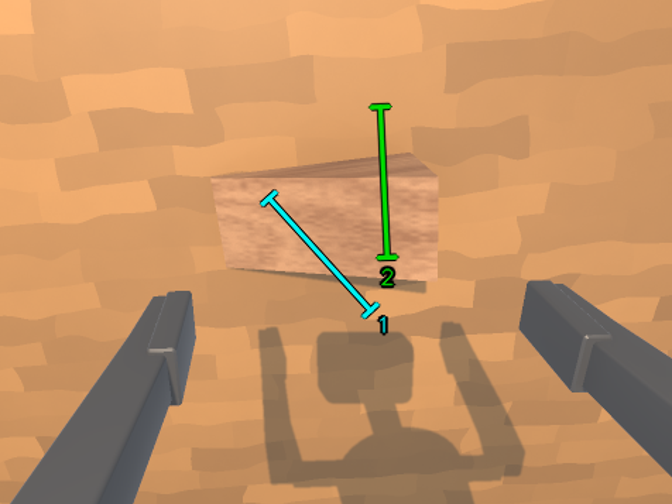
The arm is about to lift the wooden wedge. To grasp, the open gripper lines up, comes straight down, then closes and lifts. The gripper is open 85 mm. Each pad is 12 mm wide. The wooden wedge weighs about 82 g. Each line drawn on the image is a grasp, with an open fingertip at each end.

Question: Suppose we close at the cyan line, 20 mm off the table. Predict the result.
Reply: It slips out of the fingers as they lift.
